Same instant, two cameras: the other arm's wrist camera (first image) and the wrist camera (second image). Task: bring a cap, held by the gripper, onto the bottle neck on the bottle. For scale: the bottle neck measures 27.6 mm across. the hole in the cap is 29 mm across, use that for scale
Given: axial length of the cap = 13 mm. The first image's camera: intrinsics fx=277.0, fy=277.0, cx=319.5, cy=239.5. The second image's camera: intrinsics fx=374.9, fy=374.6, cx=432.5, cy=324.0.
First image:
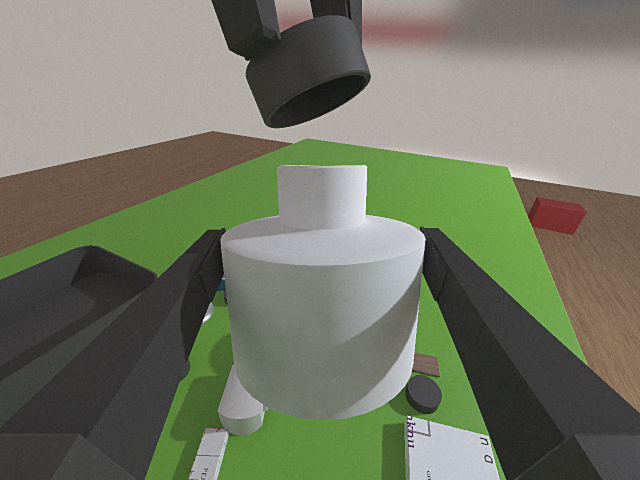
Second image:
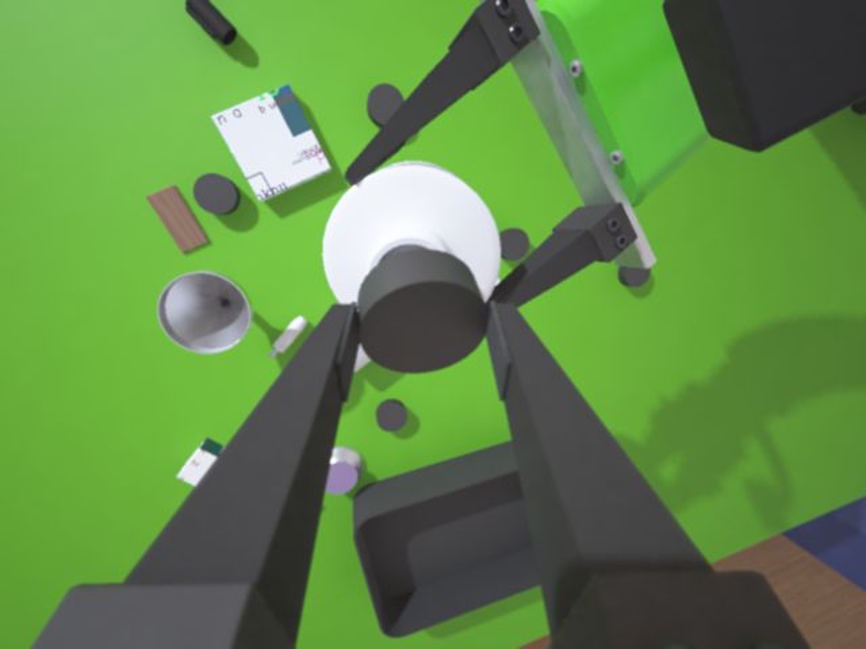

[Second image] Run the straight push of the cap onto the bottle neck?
No. Tilt the cap's rear end 10° to the left and 19° toward the viewer, pivoting on its leading end. Shift the cap 2 mm to the left and 1 mm away from the viewer. Then push it straight on.
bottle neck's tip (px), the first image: (321, 165)
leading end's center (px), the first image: (317, 103)
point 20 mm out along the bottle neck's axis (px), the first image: (321, 93)
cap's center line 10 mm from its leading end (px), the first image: (304, 67)
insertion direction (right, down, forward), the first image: [0.01, 0.96, 0.27]
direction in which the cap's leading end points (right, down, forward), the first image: [0.37, 0.91, 0.17]
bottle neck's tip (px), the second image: (410, 280)
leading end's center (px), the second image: (418, 299)
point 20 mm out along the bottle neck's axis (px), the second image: (408, 304)
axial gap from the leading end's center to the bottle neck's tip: 17 mm
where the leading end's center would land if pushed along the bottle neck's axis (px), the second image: (418, 278)
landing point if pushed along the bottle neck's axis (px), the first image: (318, 165)
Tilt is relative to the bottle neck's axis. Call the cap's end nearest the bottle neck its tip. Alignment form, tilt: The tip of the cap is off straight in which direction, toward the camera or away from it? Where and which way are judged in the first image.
The tip is off straight by 5° toward the camera.
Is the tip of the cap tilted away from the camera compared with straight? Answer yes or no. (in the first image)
no
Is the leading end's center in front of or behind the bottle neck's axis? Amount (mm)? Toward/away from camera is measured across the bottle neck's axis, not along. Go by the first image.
2 mm in front
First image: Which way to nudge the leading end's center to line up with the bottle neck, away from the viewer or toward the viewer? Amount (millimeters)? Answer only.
2 mm away
